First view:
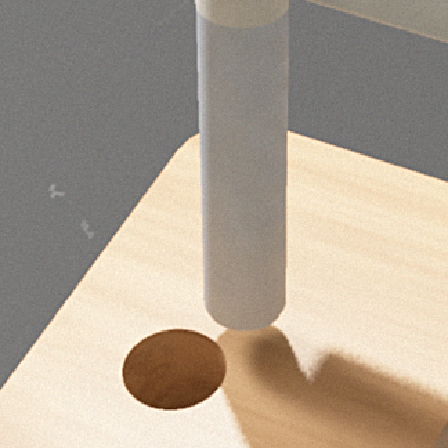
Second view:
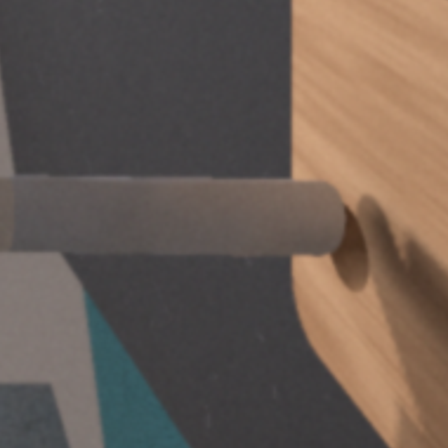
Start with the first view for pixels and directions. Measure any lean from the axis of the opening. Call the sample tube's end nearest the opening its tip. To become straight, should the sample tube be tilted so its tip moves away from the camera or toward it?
It should be tilted so its tip moves away from the camera.

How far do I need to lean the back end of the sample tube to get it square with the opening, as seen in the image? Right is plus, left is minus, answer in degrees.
-5°

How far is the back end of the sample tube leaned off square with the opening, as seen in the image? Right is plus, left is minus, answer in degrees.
5°

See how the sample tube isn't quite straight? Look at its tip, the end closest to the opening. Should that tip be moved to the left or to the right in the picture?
Right

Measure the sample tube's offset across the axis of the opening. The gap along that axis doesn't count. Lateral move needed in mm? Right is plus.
-9.2 mm

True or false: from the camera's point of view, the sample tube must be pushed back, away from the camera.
False

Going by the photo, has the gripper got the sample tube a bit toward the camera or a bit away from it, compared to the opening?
A bit away from the camera, 3.8 mm.
